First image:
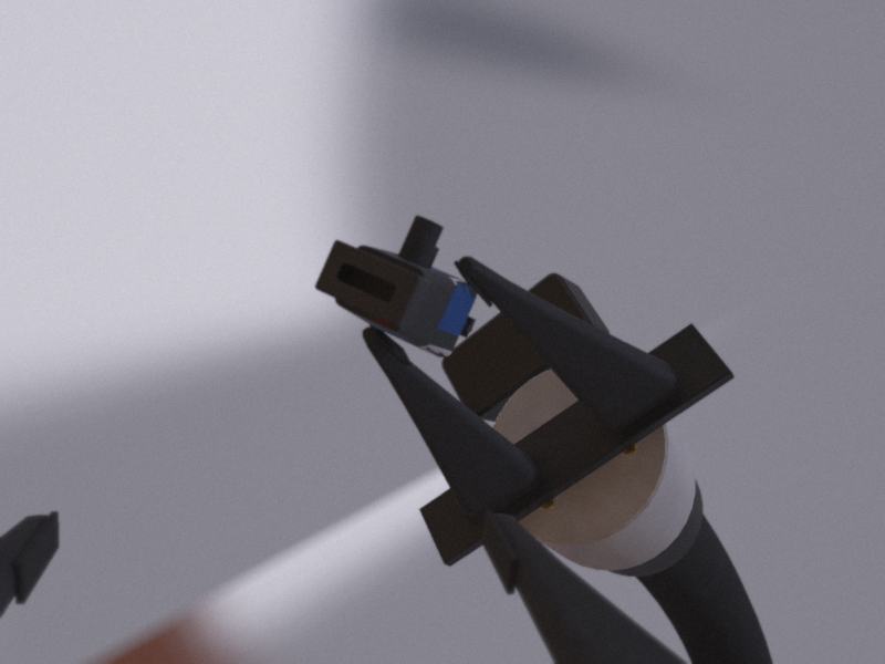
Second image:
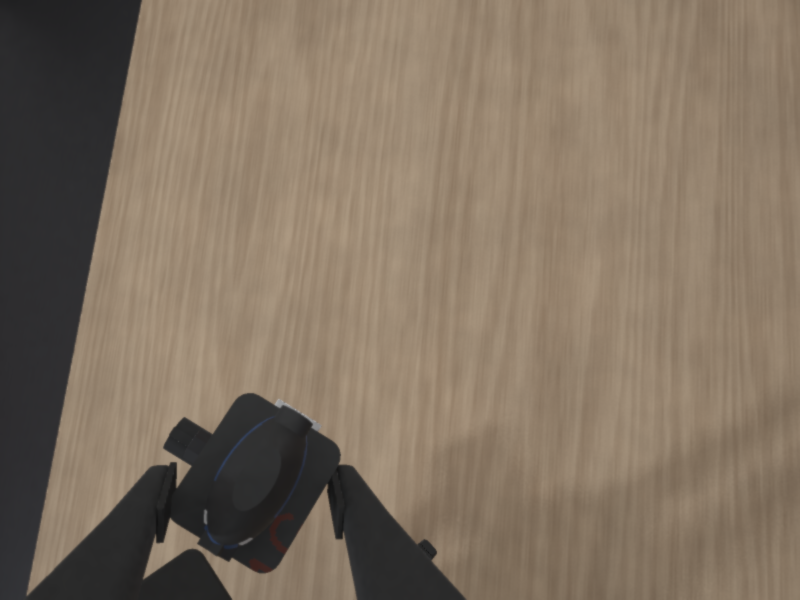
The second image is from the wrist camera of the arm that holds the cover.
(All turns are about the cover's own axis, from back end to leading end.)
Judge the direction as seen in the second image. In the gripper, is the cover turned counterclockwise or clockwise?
Clockwise

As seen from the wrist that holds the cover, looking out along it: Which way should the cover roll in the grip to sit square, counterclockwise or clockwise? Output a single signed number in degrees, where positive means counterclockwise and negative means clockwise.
31

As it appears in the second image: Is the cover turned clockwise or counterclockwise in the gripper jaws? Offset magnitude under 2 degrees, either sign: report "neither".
Clockwise

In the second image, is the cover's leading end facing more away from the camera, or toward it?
Away
